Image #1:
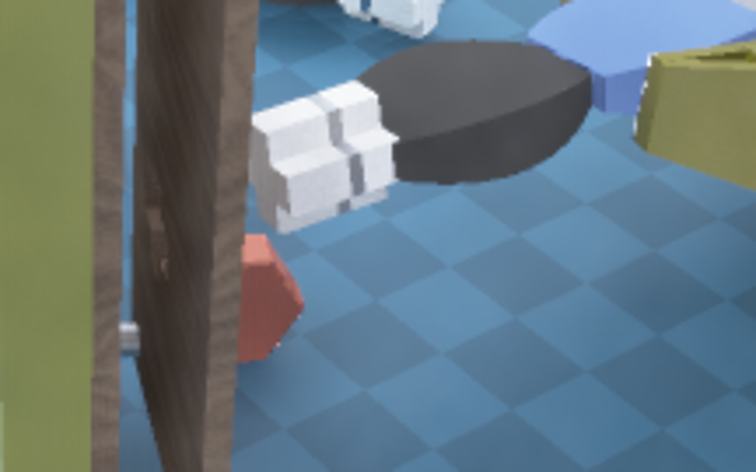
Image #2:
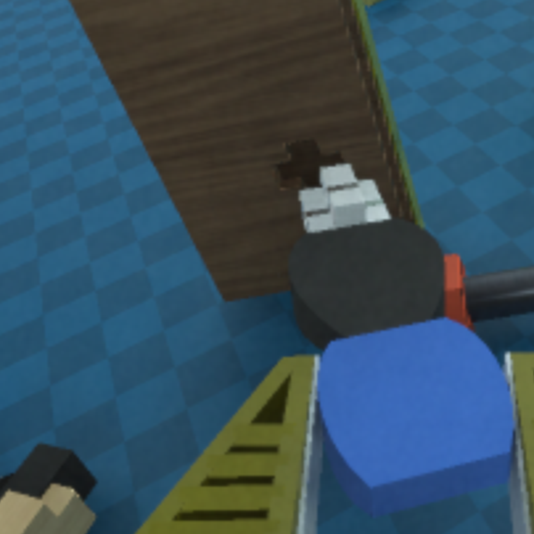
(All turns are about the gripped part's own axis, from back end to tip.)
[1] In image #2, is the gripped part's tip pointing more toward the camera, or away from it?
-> Away
